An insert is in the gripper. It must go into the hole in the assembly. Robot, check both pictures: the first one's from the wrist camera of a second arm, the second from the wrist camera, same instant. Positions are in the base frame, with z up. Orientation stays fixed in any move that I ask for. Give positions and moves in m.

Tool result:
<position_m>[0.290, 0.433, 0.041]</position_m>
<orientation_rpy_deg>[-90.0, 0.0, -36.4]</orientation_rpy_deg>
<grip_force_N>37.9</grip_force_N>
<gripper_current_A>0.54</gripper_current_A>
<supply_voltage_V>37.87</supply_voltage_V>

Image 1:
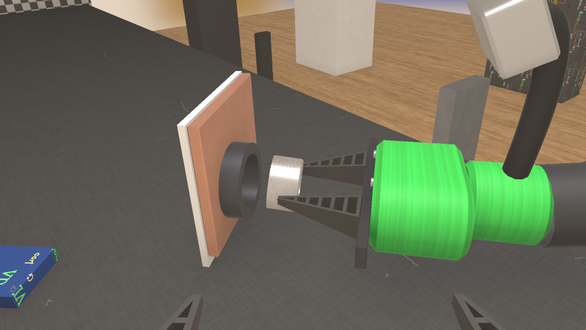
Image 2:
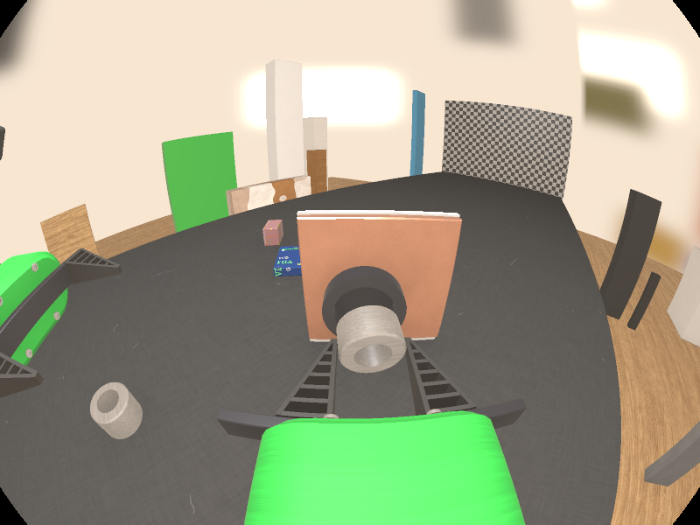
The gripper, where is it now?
[0.290, 0.433, 0.041]
